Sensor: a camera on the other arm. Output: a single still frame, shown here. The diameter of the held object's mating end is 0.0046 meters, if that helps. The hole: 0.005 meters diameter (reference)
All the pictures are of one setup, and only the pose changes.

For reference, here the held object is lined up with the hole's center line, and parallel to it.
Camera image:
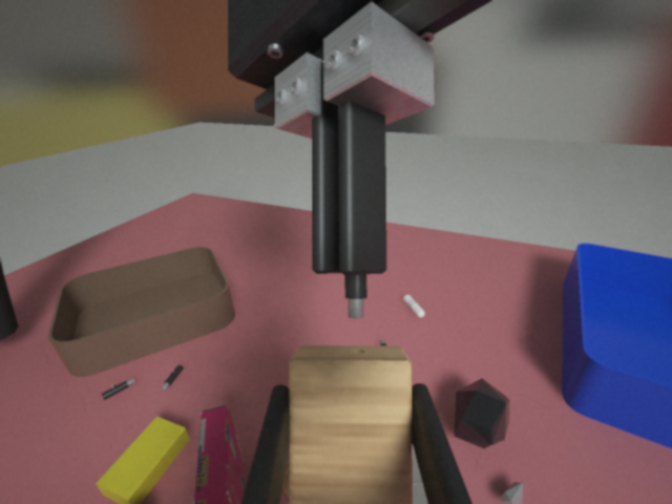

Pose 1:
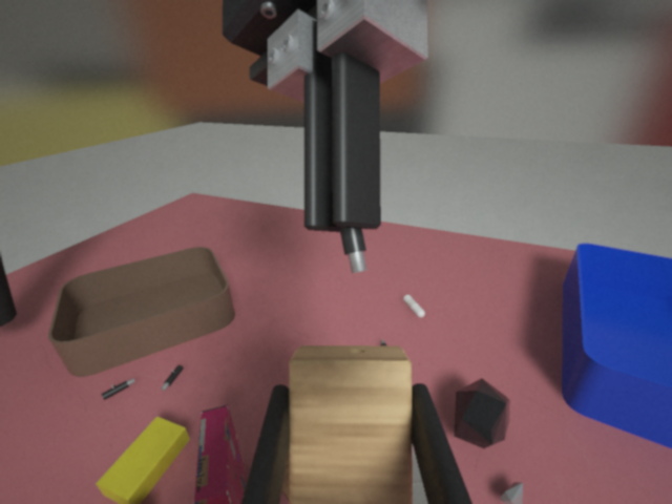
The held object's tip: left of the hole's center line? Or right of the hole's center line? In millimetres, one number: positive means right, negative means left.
1.0
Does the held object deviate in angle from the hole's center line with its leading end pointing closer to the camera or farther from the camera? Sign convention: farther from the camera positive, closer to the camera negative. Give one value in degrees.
-2
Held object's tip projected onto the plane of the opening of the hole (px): [359, 352]
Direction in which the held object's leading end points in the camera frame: [0.19, 0.98, -0.07]
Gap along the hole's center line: 23.3 mm
